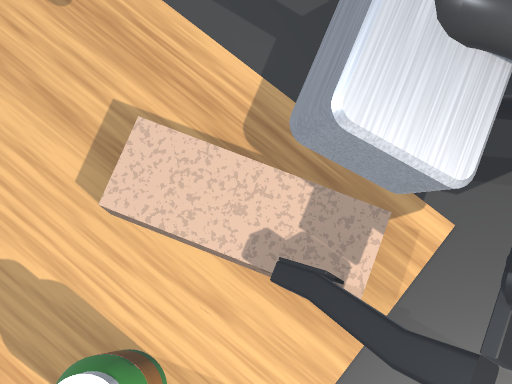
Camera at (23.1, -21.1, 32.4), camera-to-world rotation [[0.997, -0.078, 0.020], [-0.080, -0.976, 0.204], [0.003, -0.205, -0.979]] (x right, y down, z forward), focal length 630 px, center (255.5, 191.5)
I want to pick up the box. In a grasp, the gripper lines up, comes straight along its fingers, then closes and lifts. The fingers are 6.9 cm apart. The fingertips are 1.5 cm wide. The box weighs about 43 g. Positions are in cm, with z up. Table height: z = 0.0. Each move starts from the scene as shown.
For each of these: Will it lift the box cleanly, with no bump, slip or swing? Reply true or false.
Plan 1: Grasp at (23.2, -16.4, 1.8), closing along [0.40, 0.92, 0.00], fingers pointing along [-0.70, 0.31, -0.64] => true
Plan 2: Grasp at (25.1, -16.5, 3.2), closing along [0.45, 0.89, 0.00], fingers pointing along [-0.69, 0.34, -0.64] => false
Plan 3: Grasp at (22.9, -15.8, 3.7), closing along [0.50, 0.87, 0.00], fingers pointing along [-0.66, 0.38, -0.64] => false
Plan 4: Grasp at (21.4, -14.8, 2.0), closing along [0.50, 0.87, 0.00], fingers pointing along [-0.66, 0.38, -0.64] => true
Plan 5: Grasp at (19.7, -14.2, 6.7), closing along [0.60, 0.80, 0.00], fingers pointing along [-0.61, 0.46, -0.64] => false
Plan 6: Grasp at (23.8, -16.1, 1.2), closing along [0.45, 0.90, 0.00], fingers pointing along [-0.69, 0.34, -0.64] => true
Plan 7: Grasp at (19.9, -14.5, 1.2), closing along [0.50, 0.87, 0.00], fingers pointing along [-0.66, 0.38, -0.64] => true
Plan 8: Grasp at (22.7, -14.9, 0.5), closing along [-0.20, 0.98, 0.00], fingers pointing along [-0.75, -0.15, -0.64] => false
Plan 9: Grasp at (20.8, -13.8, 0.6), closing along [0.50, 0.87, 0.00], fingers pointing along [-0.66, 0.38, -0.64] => false
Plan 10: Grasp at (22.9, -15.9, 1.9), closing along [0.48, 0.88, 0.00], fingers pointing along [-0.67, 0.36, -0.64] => true
